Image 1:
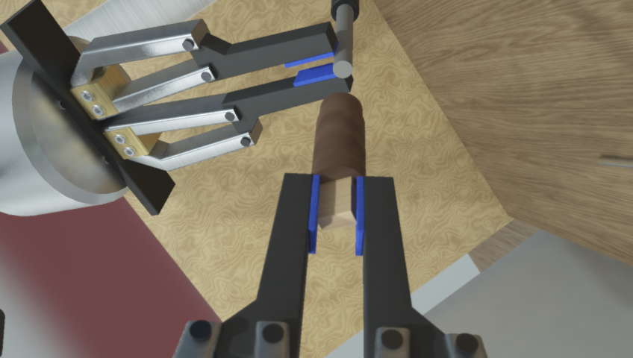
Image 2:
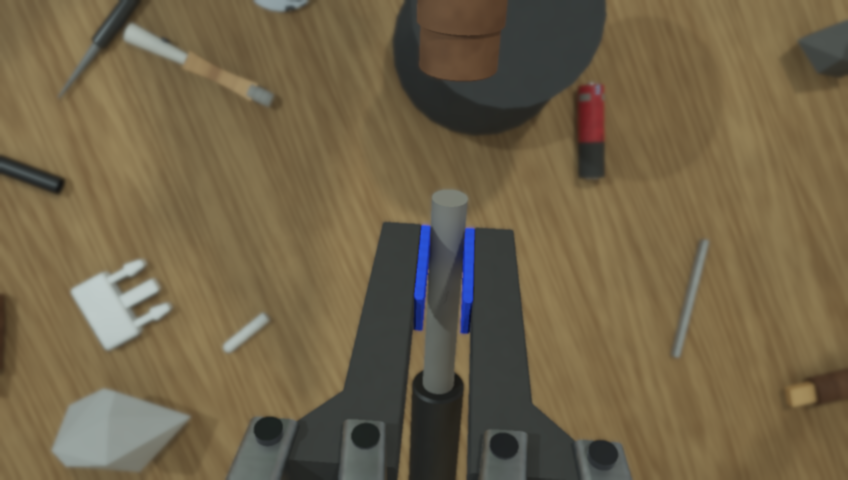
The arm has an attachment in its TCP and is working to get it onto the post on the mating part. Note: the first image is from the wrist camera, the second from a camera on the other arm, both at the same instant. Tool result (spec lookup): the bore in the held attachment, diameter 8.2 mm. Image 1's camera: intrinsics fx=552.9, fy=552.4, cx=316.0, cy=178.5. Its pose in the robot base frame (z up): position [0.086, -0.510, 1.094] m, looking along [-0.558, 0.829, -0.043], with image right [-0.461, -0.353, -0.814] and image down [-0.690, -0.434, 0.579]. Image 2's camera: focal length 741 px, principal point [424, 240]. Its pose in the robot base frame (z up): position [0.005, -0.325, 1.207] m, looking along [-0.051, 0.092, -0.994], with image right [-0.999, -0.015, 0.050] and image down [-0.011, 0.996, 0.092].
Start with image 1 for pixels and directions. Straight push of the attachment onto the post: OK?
Yes. It's lined up and straight, so guide it straight on.
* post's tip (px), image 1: [342, 69]
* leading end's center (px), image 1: [341, 110]
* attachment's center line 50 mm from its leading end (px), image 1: [337, 210]
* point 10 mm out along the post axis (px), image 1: [342, 83]
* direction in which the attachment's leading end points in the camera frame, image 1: [0.06, -0.65, 0.76]
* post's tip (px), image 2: [449, 197]
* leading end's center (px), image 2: [458, 68]
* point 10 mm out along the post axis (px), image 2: [452, 154]
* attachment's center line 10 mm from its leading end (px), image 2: [461, 15]
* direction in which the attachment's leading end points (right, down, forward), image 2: [-0.04, 0.84, 0.53]
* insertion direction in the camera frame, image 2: [-0.04, 0.84, 0.53]
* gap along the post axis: 28.0 mm
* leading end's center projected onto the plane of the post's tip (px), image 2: [449, 197]
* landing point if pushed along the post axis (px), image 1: [342, 69]
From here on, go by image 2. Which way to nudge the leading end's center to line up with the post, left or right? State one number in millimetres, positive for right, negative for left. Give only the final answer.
0.0
